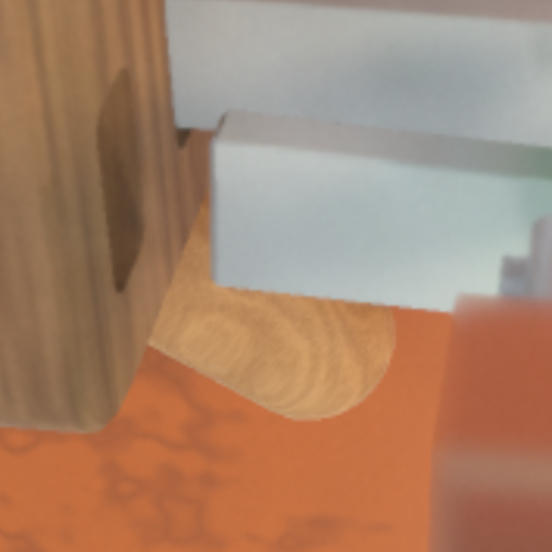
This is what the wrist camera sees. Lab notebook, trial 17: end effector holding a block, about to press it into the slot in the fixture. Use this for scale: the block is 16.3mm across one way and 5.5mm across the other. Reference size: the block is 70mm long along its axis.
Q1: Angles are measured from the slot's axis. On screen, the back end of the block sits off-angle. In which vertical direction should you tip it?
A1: Up
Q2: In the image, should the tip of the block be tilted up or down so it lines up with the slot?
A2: down
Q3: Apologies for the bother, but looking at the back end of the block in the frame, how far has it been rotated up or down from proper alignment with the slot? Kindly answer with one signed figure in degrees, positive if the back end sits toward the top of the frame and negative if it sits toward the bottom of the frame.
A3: -2.2°
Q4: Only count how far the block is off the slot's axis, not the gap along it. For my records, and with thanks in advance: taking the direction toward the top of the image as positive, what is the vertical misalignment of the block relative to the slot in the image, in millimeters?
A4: -0.8 mm
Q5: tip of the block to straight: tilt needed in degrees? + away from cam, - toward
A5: +1.6°
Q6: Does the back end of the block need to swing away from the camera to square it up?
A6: No
